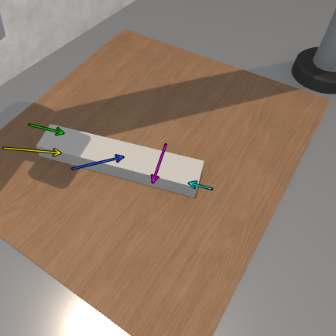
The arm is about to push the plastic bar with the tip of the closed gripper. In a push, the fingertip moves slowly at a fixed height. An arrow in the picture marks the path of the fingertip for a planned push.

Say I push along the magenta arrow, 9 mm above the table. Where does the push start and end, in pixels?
From [165, 144] to [152, 182]

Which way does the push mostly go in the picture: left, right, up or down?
down

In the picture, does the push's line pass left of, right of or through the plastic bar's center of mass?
Right of it

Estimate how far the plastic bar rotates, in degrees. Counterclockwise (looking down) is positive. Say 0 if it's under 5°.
-24
